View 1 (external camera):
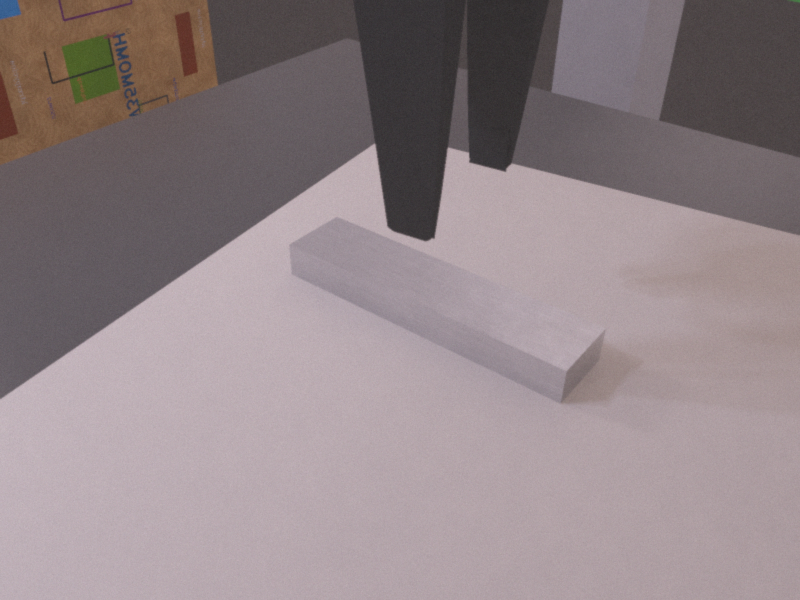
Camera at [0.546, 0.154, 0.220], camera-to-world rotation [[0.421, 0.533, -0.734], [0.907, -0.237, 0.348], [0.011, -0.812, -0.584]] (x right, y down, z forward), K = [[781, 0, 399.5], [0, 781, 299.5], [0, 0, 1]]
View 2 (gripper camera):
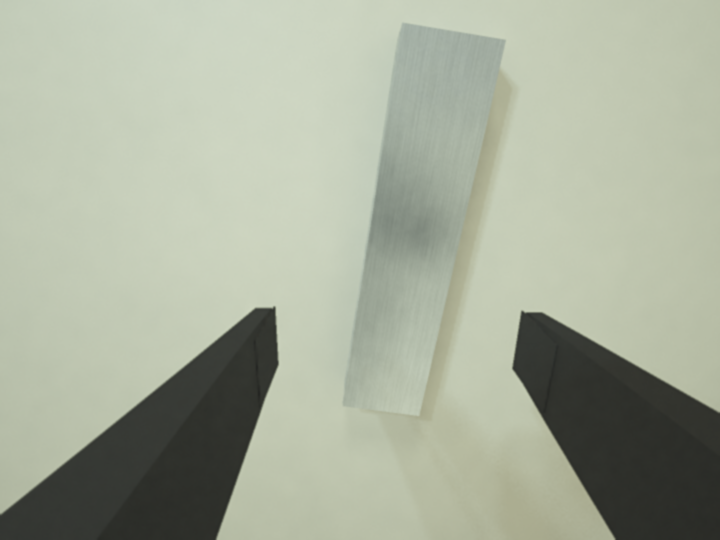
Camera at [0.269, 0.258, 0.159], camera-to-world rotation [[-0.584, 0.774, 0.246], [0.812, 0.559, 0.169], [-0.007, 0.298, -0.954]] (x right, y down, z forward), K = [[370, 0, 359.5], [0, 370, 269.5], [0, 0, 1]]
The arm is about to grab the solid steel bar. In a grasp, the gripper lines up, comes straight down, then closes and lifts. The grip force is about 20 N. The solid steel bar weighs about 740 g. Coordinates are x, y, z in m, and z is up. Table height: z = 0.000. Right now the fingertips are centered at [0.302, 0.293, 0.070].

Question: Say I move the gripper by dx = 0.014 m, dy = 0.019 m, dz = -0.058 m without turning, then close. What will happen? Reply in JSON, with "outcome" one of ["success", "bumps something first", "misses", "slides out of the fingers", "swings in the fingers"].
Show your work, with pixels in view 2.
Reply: Open fingertips: [325, 320] and [472, 322]
Their height above the table: 0.012 m
Way in: clear.
The fingers overlap it by 0.006 m from their tips.
Width at the pads: 0.037 m
Once gripped, the pads press on it about 5° from head-on.
Weight: about 740 g
Center of mass: [409, 245], 0.034 m horizontally from the middle of where it's gripped
That's more twist than the pads can resist.
Answer: {"outcome": "swings in the fingers"}

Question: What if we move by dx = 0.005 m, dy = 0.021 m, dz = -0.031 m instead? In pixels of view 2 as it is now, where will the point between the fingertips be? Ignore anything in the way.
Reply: [427, 338]

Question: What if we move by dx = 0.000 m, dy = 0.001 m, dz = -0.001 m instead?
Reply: [399, 339]

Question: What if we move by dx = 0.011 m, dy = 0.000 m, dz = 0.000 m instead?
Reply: [371, 368]

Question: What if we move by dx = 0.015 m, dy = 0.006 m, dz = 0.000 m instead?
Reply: [381, 386]
